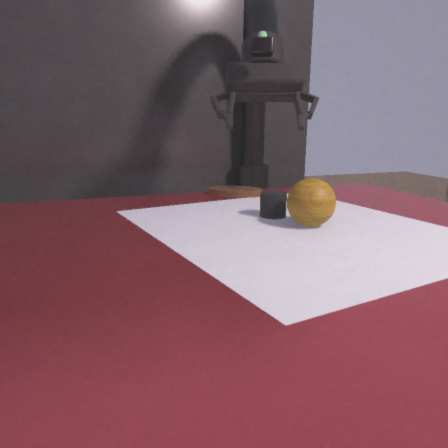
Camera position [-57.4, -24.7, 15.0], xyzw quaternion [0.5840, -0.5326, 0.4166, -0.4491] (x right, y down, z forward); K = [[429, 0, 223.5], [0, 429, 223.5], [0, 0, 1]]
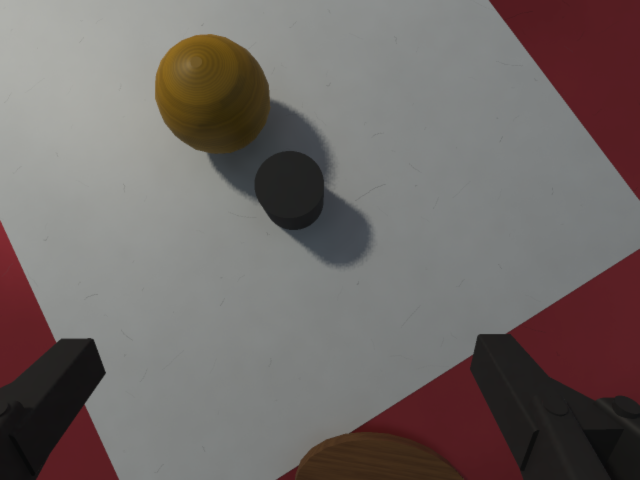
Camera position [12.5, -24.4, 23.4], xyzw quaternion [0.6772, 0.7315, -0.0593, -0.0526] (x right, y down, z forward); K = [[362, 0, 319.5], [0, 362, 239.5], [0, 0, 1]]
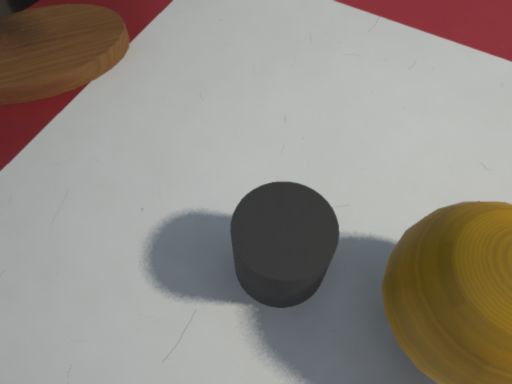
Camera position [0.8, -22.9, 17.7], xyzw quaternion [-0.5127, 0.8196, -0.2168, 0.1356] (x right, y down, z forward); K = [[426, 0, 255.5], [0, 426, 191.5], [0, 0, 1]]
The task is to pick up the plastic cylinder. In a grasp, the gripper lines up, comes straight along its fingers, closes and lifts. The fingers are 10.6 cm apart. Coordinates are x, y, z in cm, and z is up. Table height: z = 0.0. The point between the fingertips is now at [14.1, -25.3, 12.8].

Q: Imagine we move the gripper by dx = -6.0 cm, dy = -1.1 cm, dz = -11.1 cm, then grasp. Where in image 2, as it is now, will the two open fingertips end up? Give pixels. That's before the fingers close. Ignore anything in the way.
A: [208, 224] and [381, 222]

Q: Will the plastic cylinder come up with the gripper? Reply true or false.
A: false

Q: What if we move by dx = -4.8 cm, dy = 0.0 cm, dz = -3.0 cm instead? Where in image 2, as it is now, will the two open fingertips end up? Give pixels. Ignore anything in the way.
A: [168, 216] and [442, 213]

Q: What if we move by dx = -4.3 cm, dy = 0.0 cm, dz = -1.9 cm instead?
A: [153, 221] and [452, 218]

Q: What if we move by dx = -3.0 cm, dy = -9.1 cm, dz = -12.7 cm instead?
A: [88, 266] and [251, 264]

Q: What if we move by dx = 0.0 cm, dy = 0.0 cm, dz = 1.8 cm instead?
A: [54, 368] and [504, 364]

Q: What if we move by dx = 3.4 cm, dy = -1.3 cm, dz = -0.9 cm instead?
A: [54, 467] and [415, 463]

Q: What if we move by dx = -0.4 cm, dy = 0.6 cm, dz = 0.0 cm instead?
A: [124, 343] and [496, 339]

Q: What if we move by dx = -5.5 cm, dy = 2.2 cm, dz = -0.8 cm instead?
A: [208, 183] and [531, 180]

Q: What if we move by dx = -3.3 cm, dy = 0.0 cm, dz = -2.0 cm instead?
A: [150, 252] and [450, 248]
